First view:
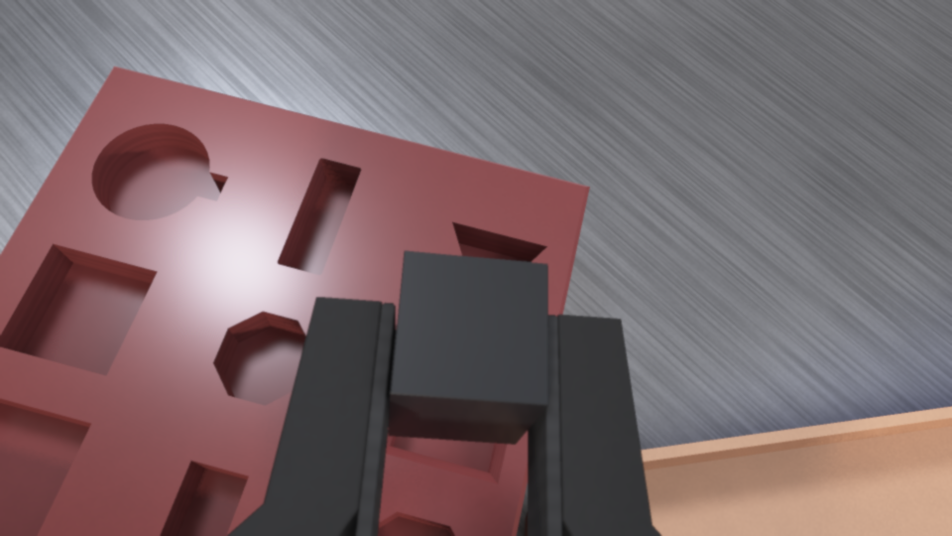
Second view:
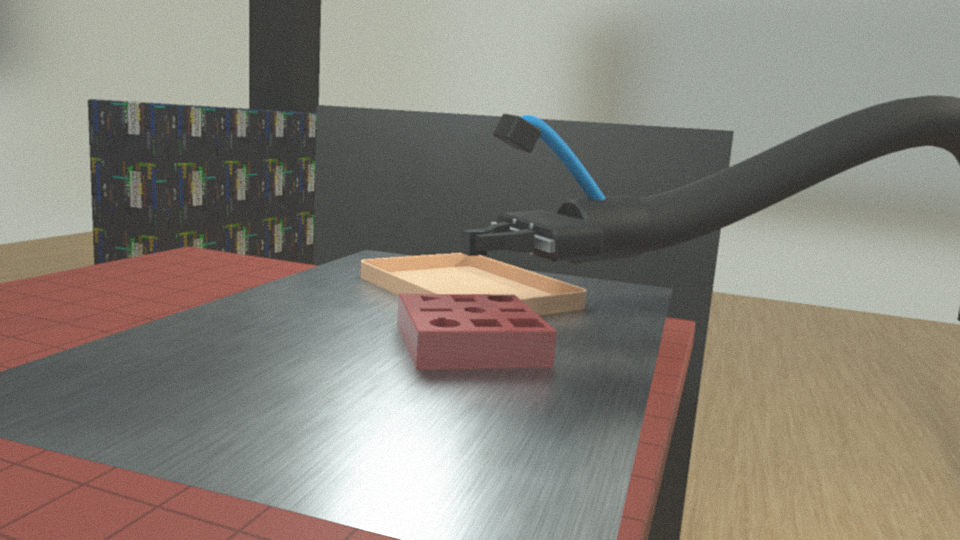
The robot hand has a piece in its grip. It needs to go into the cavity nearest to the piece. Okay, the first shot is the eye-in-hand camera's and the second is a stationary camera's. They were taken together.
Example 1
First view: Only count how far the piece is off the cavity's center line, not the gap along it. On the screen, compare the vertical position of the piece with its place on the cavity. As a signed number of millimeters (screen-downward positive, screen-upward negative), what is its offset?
+5.6 mm

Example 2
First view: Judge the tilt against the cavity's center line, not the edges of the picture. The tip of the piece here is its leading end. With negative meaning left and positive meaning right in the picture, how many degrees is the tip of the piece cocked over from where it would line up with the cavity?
-3°

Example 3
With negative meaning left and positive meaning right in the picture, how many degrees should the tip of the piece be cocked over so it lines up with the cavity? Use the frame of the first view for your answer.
3°

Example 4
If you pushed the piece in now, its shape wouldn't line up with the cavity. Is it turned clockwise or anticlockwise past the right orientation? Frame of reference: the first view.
It's turned anticlockwise past it.

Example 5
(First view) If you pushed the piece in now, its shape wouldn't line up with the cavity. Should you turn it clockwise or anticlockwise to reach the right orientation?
Turn it clockwise.

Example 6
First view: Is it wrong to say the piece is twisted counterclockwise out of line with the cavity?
No

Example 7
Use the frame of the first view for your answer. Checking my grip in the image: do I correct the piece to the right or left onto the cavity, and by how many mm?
Right, 1.4 mm

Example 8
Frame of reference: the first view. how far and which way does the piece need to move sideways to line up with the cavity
1.4 mm right

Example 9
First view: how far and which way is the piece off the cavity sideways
1.4 mm left
